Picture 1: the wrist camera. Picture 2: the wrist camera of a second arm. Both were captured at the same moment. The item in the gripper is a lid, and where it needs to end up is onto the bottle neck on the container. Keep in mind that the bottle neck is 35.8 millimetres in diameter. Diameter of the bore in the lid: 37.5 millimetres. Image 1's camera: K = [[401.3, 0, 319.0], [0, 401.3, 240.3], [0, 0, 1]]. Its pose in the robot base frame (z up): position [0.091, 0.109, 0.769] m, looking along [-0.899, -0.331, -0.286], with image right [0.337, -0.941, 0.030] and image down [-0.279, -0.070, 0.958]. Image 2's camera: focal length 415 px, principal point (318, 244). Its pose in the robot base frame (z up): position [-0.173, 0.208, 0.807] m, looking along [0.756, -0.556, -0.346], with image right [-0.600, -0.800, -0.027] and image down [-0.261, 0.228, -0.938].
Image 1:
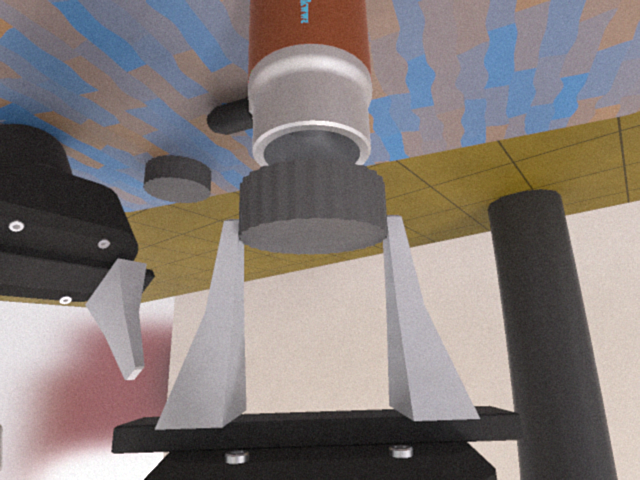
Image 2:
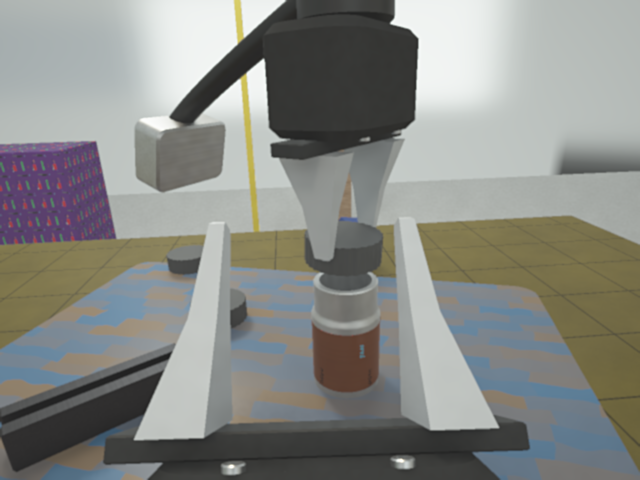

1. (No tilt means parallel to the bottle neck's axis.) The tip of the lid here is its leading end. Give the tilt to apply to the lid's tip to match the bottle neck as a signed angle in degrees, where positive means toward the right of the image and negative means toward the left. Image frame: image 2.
+2°

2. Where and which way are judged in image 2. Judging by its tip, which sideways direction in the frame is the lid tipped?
Left

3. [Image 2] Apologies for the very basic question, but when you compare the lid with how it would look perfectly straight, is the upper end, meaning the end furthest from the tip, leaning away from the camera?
No

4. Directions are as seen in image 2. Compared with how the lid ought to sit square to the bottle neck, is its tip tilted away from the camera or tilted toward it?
Away from the camera

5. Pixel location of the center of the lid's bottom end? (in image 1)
(312, 189)

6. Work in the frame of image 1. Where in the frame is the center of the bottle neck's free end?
(312, 156)

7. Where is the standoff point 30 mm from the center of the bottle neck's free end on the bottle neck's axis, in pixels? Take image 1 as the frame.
(314, 251)

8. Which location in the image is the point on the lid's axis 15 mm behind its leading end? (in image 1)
(313, 239)

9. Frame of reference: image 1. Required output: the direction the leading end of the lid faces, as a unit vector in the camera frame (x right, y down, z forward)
[-0.02, -0.97, 0.24]

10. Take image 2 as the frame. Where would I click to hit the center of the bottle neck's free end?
(345, 279)

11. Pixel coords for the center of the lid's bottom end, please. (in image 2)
(342, 259)

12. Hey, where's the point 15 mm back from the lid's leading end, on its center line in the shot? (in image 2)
(343, 233)

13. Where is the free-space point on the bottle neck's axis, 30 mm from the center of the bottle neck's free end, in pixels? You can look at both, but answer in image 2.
(345, 227)

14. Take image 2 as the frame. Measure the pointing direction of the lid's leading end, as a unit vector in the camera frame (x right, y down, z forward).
[-0.01, 0.93, 0.38]

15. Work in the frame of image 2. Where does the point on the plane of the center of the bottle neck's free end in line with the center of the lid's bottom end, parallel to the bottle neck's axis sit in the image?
(343, 278)

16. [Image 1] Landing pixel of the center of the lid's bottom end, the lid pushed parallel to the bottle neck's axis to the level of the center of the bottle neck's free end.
(311, 153)

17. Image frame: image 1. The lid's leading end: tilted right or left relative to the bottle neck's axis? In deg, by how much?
0 degrees
